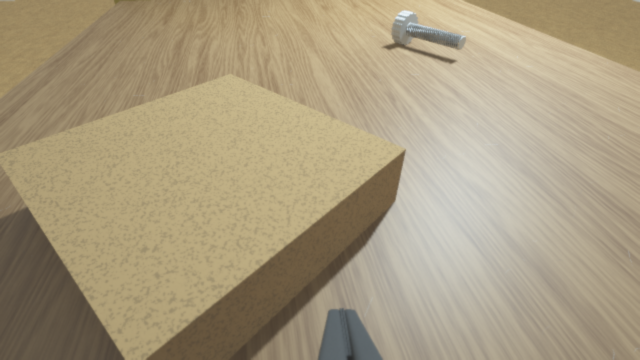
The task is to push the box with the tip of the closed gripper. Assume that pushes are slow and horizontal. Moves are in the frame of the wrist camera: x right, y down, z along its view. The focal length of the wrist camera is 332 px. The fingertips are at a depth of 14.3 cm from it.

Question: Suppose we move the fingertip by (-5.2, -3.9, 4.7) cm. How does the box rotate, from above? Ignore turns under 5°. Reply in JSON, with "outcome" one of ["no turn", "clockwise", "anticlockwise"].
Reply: {"outcome": "no turn"}

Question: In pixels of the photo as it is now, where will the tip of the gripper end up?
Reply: (245, 214)

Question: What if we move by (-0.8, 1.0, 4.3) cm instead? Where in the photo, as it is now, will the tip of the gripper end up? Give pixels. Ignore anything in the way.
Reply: (321, 302)

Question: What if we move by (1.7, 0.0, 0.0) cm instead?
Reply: (382, 315)

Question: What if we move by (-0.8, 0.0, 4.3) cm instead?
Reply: (322, 283)

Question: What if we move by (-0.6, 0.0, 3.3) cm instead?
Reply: (325, 289)

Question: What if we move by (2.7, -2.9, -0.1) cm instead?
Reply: (405, 248)
